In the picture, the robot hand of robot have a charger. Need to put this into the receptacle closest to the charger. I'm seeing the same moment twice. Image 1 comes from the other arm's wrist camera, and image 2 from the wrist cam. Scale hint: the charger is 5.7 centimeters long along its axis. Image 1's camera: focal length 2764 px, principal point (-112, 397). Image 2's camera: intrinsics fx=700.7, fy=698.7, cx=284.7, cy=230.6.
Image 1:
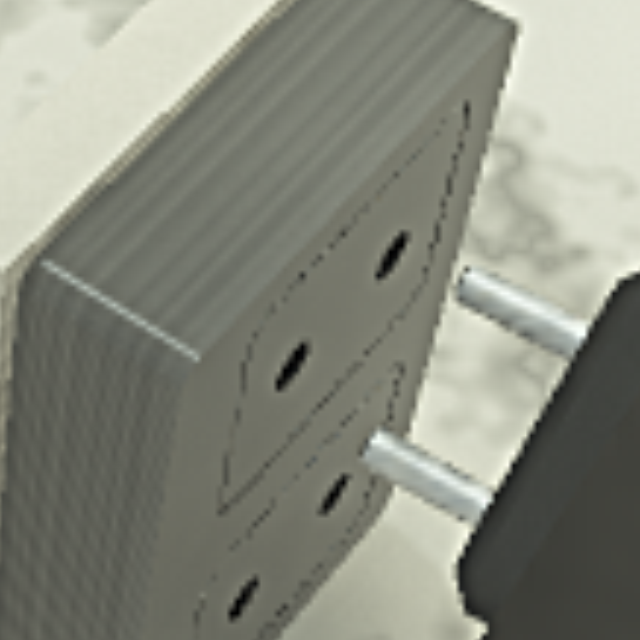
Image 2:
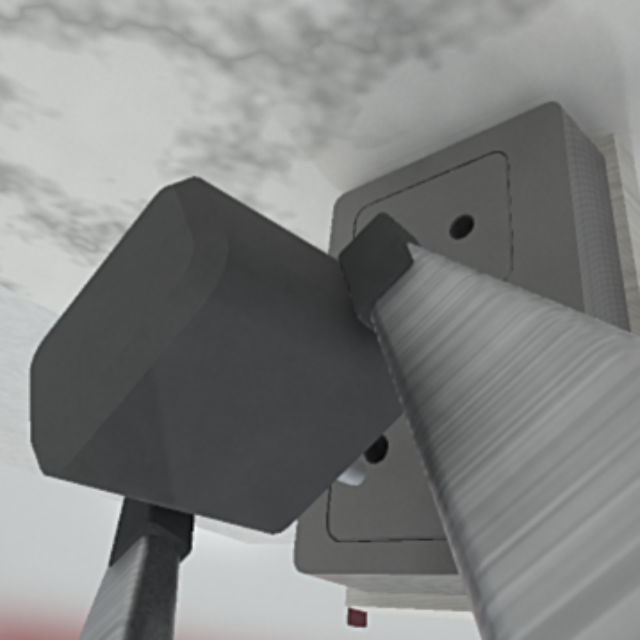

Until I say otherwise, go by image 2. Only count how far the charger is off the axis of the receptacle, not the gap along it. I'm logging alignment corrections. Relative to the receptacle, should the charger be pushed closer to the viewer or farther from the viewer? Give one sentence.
It should be pushed farther from the viewer.

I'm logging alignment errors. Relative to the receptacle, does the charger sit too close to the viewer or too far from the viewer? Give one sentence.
It sits too close to the viewer.

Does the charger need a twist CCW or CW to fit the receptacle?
It needs a 34° twist CW.

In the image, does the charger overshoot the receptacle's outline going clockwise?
No.

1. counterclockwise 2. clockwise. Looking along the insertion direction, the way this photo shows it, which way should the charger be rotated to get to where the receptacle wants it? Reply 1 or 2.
2

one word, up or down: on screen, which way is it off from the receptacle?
down

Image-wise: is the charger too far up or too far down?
Too far down

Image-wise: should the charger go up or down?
Up

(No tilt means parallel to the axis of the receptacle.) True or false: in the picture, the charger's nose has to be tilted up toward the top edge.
False
